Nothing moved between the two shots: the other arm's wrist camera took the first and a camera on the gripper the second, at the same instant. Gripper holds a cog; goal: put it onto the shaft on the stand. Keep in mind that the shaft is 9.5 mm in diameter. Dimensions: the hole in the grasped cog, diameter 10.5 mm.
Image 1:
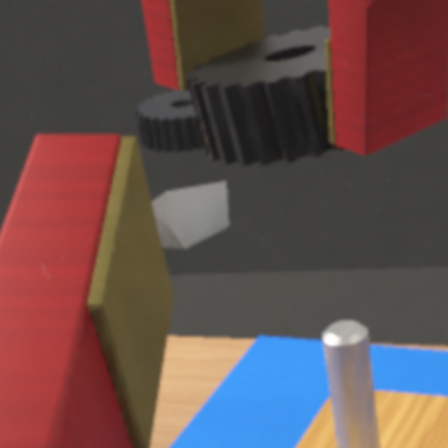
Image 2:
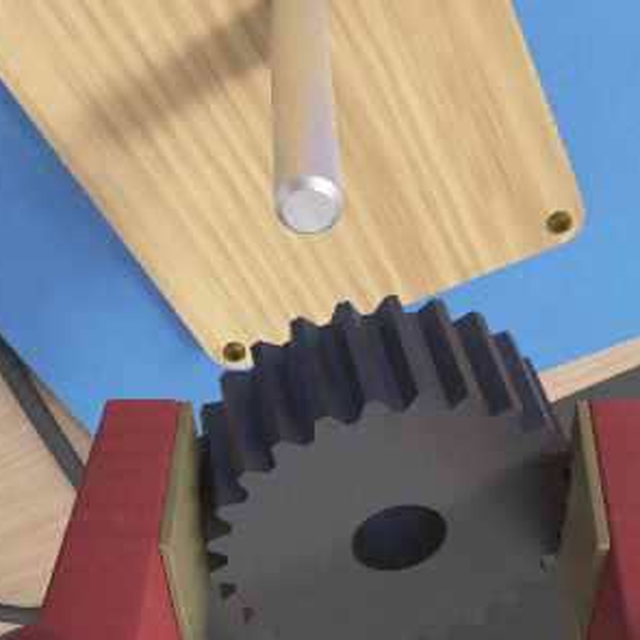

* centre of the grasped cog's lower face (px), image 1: x=308, y=128
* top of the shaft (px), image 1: x=344, y=328
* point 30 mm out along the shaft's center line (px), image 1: x=328, y=196
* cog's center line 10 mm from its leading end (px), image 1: x=296, y=80
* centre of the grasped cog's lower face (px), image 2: x=370, y=440
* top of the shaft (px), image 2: x=308, y=211
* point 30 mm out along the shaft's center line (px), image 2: x=317, y=357
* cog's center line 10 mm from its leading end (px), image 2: x=388, y=502
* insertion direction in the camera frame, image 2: [-0.08, -0.76, 0.65]
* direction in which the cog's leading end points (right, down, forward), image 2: [-0.21, -0.73, 0.65]
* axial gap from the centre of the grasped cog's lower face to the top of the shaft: 4.24 cm
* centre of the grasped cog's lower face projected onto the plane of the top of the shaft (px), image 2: x=350, y=222
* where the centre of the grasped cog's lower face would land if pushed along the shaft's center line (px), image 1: x=332, y=317
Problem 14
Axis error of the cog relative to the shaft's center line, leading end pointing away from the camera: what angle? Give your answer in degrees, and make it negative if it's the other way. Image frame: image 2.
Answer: +1
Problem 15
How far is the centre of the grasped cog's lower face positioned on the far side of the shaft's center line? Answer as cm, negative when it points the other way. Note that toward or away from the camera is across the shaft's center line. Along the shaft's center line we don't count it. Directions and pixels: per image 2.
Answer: +0.24
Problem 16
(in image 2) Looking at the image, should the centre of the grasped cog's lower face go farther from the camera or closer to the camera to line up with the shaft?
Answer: closer
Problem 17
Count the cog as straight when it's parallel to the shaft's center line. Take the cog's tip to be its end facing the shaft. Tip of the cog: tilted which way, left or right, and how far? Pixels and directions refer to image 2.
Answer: 8° to the left
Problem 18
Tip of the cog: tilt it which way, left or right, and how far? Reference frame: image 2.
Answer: 8° to the right
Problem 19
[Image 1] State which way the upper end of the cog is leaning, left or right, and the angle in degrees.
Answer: Left, 6 degrees
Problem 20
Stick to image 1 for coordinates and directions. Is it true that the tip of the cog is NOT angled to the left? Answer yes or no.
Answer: yes
